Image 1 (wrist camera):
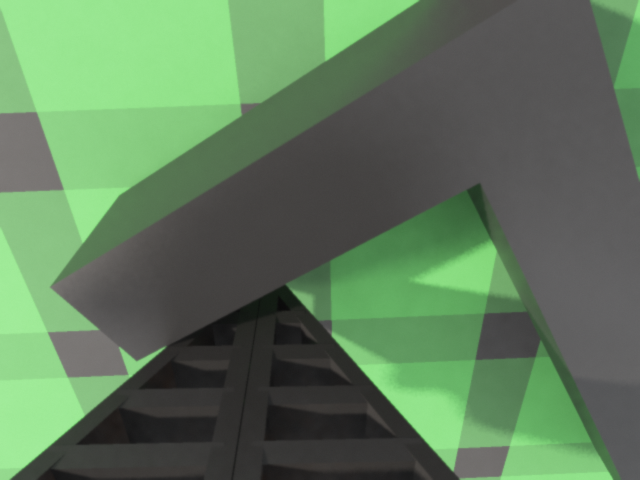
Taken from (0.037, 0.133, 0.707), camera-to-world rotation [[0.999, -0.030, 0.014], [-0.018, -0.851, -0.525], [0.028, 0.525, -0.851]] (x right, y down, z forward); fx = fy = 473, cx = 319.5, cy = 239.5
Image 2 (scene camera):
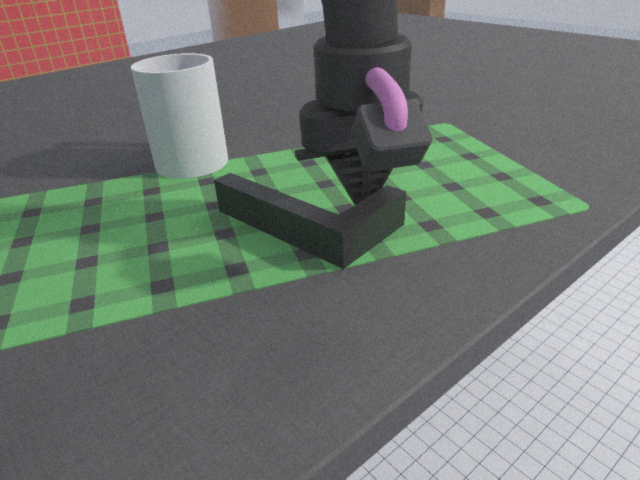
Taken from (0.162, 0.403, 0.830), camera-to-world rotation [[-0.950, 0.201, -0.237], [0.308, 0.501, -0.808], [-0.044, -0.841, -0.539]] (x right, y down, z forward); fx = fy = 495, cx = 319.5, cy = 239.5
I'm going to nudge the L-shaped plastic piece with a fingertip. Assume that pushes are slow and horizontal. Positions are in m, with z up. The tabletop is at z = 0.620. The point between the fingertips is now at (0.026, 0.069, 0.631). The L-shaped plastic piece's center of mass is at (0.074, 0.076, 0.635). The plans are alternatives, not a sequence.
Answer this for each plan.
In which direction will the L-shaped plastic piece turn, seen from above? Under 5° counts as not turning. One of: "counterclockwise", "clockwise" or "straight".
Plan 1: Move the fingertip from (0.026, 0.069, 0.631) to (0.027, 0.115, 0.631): clockwise
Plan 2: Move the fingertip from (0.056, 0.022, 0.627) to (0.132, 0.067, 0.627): counterclockwise
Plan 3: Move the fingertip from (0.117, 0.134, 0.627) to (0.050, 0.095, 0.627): counterclockwise
